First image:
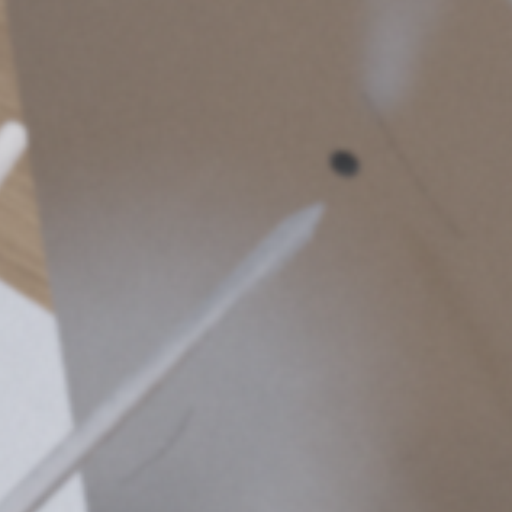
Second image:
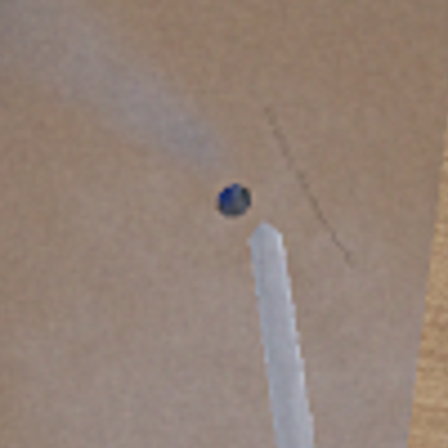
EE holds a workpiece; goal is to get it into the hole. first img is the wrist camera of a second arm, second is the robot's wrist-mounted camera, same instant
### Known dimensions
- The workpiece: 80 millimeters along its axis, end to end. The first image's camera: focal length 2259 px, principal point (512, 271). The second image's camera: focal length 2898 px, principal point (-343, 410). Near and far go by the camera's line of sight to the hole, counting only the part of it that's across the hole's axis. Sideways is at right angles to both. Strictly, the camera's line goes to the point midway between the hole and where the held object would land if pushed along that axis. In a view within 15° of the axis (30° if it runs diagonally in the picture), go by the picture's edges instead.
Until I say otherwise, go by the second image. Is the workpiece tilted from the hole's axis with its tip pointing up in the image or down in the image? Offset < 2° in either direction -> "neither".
neither
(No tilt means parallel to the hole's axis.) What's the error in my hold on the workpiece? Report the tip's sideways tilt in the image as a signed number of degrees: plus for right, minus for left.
12°
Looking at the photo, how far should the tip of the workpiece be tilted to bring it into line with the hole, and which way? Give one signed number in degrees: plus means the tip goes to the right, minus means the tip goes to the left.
-12°
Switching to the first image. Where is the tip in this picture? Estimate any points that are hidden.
(322, 204)
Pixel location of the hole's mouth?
(344, 163)
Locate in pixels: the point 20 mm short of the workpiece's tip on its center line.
(157, 368)
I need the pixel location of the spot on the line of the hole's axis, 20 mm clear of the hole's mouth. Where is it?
(242, 333)
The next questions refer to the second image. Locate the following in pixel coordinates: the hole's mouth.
(233, 201)
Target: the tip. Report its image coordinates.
(263, 224)
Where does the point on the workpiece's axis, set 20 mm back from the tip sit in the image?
(281, 345)
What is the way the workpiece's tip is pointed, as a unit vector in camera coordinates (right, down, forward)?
[0.13, -0.42, 0.90]
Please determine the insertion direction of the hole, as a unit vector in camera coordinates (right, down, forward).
[-0.07, -0.42, 0.90]
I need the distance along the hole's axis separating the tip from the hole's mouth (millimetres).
6 mm
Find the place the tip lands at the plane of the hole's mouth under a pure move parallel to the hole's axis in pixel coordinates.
(241, 193)
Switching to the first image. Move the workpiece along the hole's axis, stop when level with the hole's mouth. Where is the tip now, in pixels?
(350, 158)
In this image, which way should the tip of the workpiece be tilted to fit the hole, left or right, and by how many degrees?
Left, 11 degrees
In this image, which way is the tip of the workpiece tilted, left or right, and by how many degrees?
Right, 11 degrees
